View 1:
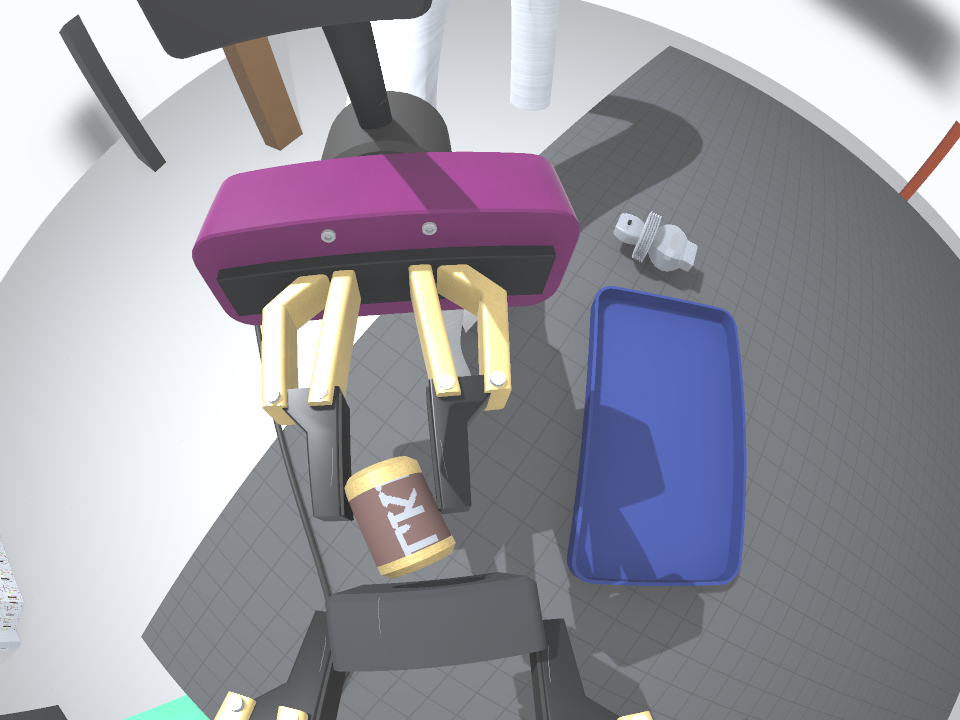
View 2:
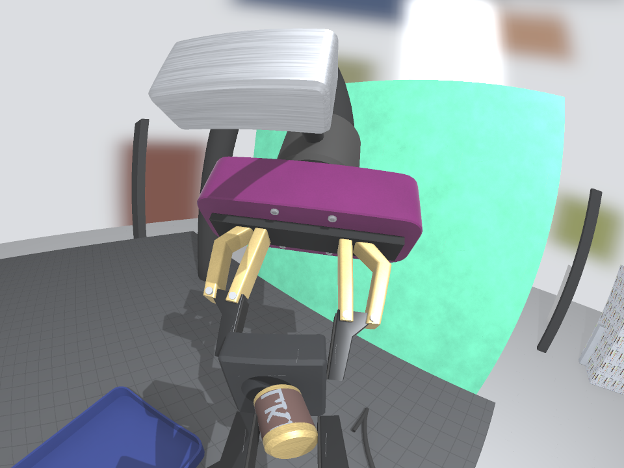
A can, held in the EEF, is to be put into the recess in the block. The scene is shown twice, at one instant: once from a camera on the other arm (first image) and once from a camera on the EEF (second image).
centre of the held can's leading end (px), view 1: (421, 565)
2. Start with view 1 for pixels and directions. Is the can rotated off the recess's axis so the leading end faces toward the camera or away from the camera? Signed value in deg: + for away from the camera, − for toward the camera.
+4
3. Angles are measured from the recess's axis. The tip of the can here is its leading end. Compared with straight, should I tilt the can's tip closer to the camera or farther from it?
Closer to the camera.
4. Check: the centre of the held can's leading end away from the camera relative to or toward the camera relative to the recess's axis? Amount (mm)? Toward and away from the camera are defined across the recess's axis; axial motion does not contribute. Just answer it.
toward, 5.1 mm
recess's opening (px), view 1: (441, 582)
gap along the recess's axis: 5.7 mm
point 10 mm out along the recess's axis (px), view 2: (266, 409)
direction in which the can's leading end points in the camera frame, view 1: [0.44, 0.84, -0.32]
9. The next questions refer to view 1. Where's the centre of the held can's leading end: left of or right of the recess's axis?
left
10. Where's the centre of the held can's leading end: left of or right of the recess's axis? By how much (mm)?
left, 5.0 mm
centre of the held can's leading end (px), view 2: (276, 397)
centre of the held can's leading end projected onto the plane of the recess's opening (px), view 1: (423, 585)
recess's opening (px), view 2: (269, 392)
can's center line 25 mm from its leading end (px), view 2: (290, 439)
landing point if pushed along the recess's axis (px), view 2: (277, 387)
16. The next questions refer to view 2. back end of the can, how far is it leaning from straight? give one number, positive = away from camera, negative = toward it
-8°
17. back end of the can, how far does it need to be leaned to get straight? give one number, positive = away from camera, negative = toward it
+8°
